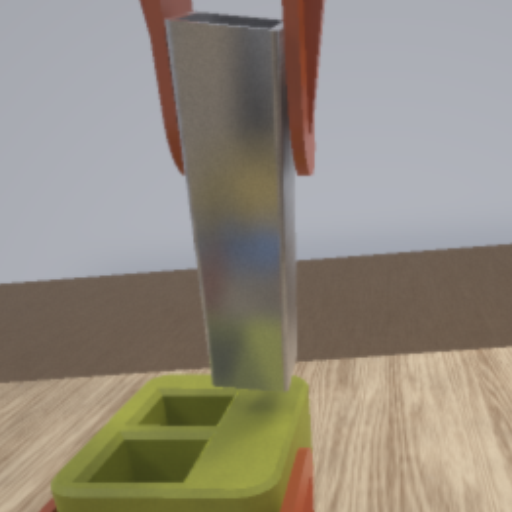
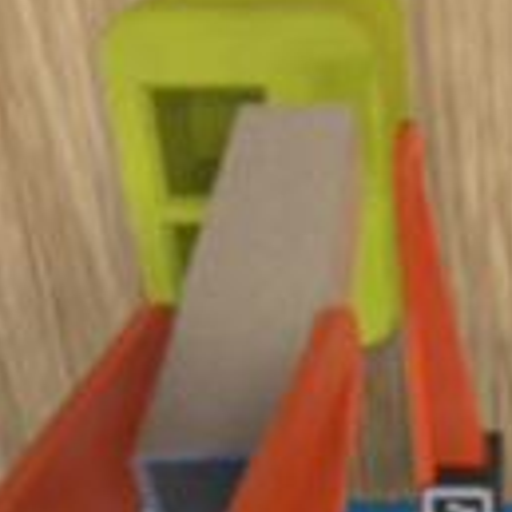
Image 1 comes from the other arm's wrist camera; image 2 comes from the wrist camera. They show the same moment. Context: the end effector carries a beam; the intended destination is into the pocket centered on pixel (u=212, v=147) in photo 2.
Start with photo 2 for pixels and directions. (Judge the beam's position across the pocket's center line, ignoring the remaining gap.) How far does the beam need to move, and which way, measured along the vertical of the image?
3.3 mm toward the bottom
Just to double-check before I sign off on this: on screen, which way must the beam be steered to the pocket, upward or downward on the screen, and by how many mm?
Downward, 3.3 mm
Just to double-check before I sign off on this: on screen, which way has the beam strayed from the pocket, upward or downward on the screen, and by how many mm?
Upward, 3.3 mm
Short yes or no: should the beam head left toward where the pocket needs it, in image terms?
Yes
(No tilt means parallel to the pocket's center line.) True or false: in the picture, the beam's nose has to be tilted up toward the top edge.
False
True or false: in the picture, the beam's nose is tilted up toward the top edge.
True
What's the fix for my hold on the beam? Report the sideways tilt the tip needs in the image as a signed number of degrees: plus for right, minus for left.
5°
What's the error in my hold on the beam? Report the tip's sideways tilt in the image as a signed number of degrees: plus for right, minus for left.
-5°
